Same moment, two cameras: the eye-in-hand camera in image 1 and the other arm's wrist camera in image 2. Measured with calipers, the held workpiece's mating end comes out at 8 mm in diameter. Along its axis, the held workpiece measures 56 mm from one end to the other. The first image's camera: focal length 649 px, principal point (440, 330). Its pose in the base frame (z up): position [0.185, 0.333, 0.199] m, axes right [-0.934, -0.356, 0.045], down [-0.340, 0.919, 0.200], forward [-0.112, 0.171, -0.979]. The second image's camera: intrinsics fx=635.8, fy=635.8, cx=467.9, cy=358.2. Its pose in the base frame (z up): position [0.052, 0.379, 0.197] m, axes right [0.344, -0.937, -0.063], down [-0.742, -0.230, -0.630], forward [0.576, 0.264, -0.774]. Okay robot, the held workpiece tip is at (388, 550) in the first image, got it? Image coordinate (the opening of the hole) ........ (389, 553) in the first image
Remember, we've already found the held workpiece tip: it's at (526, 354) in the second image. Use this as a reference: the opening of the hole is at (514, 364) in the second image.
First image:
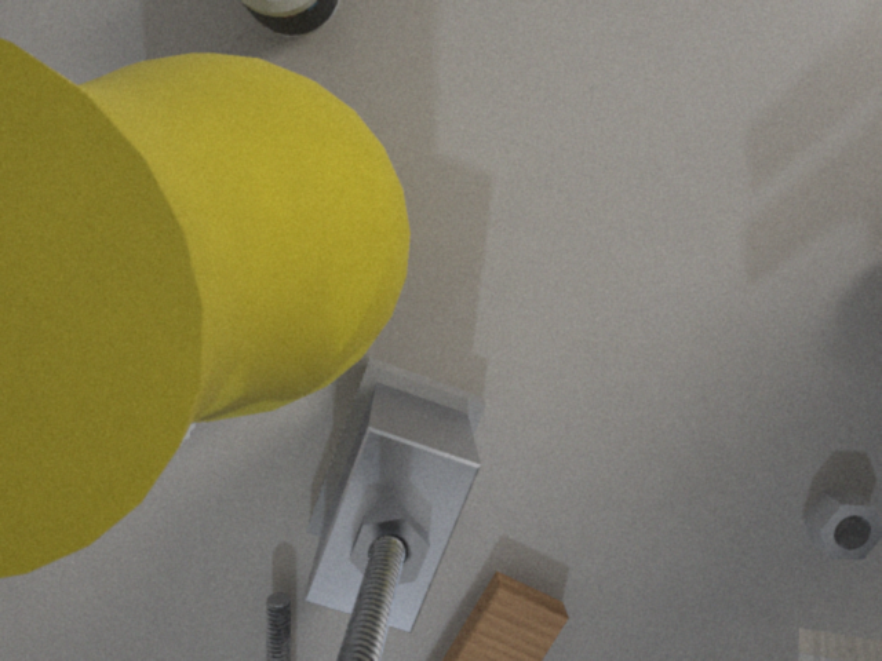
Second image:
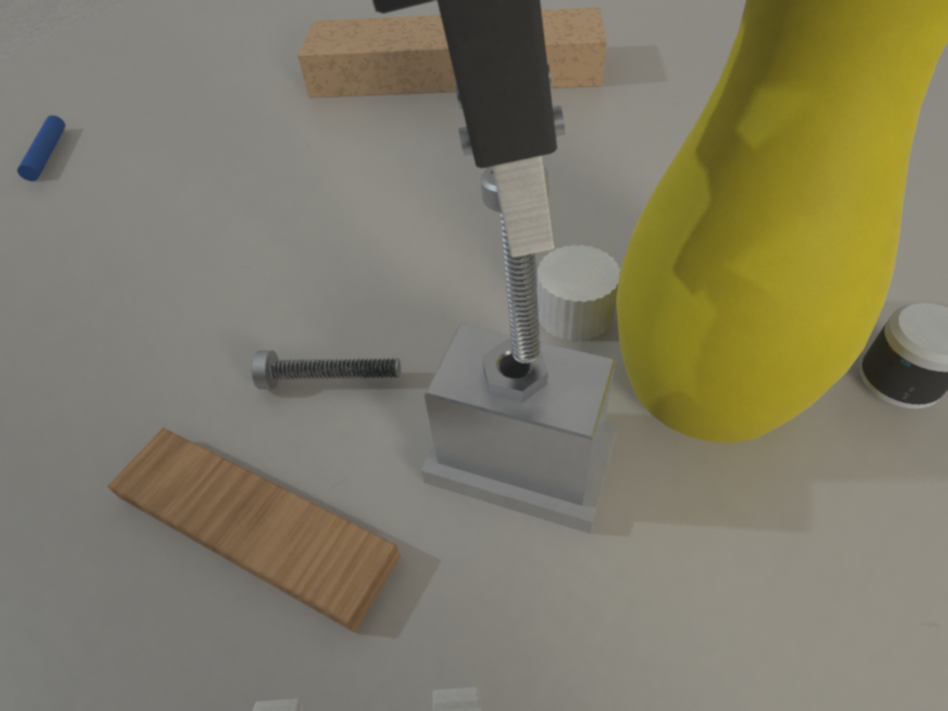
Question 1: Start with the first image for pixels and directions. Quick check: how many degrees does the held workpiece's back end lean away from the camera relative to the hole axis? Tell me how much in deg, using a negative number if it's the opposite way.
3

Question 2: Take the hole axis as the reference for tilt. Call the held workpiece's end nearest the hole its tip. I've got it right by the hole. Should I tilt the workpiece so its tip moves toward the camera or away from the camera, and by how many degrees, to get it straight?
Tip away from the camera, 3°

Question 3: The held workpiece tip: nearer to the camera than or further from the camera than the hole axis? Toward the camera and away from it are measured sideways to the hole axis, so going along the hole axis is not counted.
Nearer

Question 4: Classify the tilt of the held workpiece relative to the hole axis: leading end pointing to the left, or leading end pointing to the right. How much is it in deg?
Right, 7°

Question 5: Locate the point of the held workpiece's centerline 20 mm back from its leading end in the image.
(373, 605)

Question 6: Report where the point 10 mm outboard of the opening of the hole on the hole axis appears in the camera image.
(388, 577)

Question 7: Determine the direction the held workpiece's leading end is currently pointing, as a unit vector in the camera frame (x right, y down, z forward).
[0.08, -0.25, 0.97]

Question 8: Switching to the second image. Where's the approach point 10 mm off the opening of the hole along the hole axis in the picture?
(514, 341)

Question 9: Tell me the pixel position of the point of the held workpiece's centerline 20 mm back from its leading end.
(522, 298)

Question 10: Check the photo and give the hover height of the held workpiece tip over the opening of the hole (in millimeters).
4.3 mm

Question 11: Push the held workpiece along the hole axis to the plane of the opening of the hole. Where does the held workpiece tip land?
(526, 363)

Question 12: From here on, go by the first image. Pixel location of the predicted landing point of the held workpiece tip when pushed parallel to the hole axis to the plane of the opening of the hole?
(389, 540)
